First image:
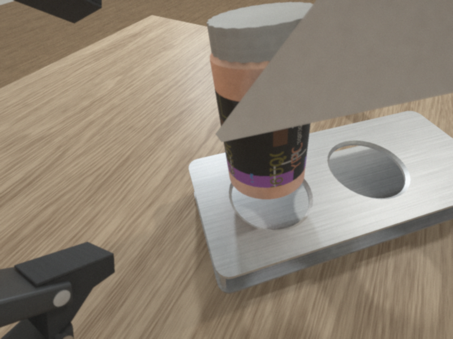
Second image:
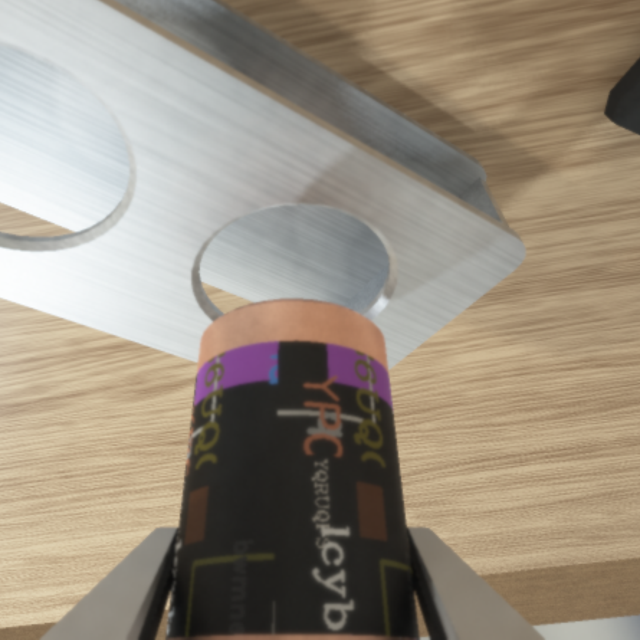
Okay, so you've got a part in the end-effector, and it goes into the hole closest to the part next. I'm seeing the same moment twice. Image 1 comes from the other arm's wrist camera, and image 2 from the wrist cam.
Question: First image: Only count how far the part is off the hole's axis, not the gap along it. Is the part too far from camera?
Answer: Yes
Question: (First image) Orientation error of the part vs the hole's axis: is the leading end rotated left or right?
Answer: right
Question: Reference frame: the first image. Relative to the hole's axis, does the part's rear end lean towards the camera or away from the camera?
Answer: away
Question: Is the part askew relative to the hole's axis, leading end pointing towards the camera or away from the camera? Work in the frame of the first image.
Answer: towards
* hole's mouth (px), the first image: (270, 192)
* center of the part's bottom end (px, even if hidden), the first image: (266, 173)
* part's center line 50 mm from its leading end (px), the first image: (264, 105)
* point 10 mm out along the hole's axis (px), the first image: (272, 184)
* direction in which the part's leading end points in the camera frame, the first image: [0.13, 0.74, 0.66]
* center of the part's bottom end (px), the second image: (292, 341)
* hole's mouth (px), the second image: (295, 283)
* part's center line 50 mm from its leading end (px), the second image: (292, 558)
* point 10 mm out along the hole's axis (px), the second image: (297, 310)
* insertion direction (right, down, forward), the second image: [-0.04, -0.64, 0.77]
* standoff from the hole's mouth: 15.2 mm
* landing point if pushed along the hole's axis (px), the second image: (290, 298)
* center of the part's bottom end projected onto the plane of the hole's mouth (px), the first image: (263, 186)
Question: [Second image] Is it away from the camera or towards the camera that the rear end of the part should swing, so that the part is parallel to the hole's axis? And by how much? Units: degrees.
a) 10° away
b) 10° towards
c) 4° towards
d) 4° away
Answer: b
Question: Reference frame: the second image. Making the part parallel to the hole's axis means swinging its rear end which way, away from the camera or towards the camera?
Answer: towards
